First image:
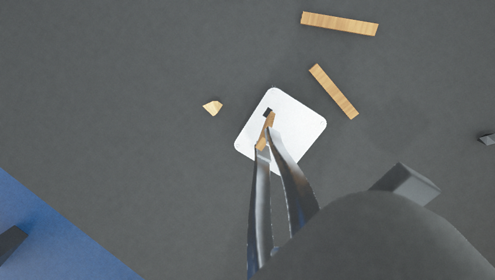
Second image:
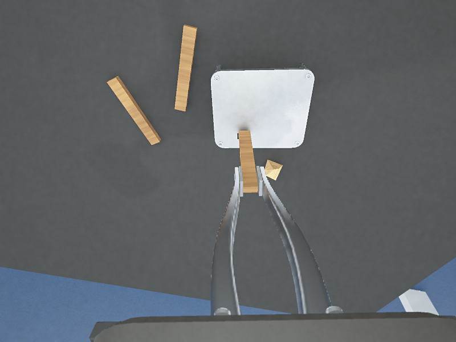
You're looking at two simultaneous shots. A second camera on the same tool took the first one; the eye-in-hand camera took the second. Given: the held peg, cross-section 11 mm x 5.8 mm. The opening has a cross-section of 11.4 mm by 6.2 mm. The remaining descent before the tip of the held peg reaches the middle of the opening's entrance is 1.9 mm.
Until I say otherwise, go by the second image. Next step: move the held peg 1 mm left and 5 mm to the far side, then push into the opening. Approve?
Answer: Not yet. Swing the held peg's back end 2° left and 3° to the near side, pivoting on its tip. Then make that move, and push it straight in.
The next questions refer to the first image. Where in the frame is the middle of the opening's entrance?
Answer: (267, 112)
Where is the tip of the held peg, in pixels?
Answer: (270, 116)
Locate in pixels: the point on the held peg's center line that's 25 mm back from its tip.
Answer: (268, 123)
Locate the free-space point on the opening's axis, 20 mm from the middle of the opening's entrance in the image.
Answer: (266, 118)
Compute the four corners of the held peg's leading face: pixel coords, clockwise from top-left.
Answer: (271, 110), (275, 113), (270, 121), (265, 118)
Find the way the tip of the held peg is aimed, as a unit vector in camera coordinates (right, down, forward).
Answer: [0.18, -0.37, 0.91]
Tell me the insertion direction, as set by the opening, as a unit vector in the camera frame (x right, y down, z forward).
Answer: [0.12, -0.36, 0.92]
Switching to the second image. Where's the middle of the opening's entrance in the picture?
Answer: (243, 136)
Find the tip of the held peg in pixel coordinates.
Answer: (244, 133)
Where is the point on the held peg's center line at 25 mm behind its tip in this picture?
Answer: (245, 148)
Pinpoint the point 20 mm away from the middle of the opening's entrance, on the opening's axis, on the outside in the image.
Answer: (243, 147)
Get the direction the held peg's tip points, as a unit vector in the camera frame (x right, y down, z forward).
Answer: [-0.01, -0.65, 0.76]
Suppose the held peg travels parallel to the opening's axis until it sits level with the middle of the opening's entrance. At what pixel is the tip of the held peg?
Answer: (244, 132)
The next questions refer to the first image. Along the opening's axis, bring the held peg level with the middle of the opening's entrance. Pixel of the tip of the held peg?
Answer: (270, 115)
